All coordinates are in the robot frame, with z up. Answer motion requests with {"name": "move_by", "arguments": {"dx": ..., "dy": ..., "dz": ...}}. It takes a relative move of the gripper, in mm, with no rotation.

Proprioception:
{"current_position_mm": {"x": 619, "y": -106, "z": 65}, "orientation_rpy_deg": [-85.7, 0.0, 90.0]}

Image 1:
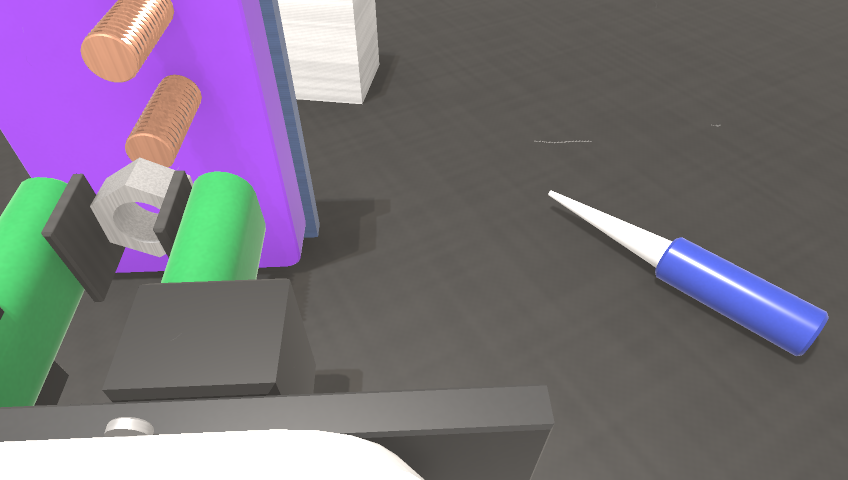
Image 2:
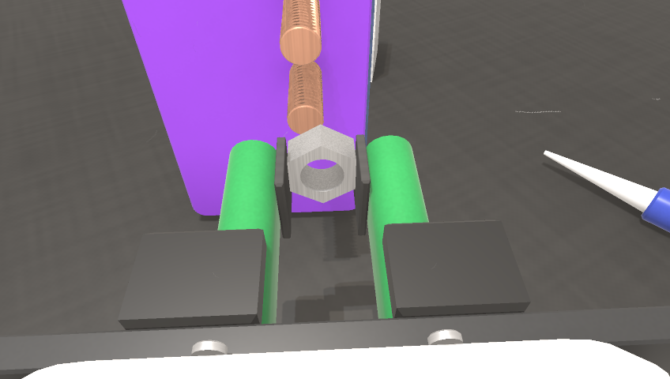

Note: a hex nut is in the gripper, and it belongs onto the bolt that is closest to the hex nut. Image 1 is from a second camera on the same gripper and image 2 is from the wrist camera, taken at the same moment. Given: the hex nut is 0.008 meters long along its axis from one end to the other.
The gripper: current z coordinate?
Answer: 65 mm
